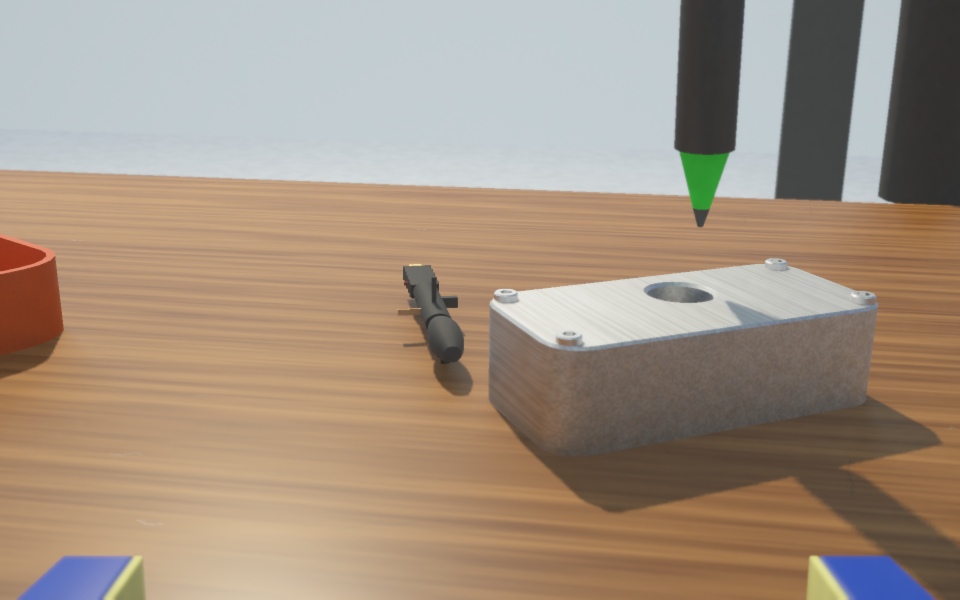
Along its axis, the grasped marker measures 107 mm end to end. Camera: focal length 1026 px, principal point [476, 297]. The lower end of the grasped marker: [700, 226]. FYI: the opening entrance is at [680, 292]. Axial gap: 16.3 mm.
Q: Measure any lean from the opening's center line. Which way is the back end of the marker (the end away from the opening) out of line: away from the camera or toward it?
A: Toward it

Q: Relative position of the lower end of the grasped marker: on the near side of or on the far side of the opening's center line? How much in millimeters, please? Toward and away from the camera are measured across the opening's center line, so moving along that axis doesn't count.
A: 8.1 mm to the far side

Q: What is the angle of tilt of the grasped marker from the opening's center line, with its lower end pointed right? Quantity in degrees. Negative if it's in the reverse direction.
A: 1

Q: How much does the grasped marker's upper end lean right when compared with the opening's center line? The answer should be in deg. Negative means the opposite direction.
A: -1
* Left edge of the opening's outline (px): [647, 289]
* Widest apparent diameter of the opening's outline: 67 px
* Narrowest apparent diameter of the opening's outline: 19 px
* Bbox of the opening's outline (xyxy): [647, 282, 714, 301]
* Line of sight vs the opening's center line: 74°
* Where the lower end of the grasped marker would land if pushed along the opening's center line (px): [695, 284]
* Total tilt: 4°
